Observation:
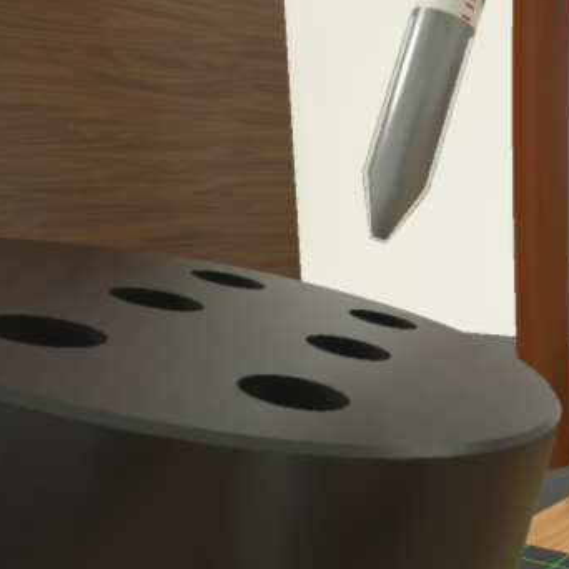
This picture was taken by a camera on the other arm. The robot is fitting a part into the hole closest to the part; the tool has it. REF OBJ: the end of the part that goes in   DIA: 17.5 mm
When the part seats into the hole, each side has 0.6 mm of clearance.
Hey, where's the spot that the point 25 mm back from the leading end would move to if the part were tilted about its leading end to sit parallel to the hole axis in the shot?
(403, 145)
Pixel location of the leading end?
(378, 241)
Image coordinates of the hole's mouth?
(383, 319)
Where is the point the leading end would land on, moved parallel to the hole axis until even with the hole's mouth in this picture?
(356, 322)
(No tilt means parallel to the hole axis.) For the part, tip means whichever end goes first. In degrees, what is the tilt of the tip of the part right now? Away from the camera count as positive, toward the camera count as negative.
-9.8°
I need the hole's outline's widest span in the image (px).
71
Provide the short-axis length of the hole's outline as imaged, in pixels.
13
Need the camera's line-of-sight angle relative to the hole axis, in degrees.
79.3
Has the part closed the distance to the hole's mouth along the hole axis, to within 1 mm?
no
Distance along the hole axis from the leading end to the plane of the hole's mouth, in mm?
21.5 mm
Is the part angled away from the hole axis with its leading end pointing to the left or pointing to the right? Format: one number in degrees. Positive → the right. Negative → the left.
-1.7
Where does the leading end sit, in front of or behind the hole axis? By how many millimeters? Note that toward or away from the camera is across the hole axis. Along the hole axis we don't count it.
Can't tell exactly from this view: probably between 20.0 mm in front and 9.0 mm in front. A closer look or another angle would help.
